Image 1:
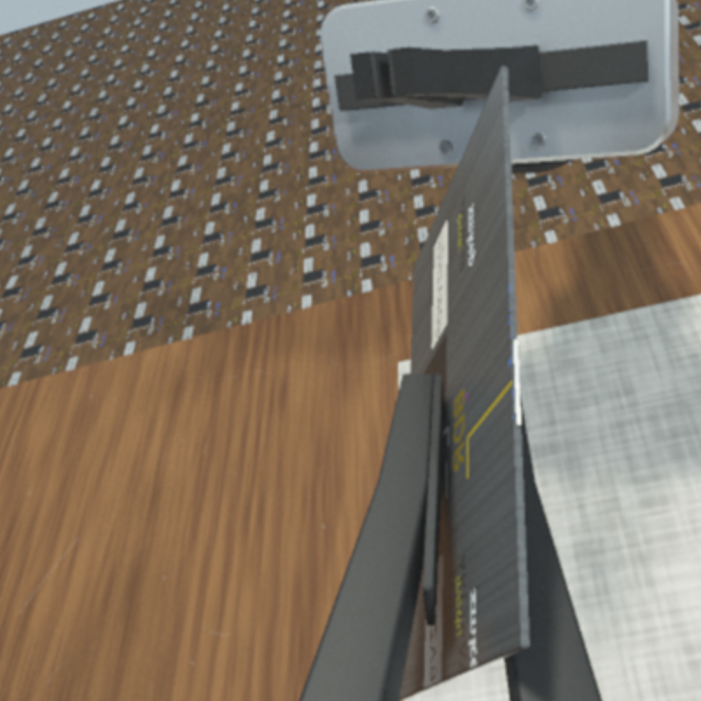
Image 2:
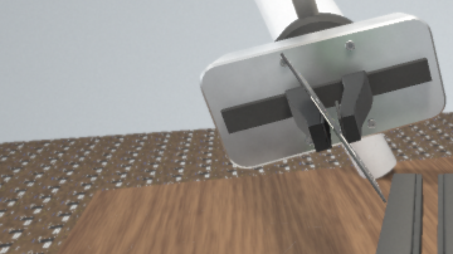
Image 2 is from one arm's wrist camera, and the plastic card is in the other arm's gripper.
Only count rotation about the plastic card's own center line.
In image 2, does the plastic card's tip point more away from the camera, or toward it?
toward

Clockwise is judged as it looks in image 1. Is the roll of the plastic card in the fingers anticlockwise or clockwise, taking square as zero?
clockwise
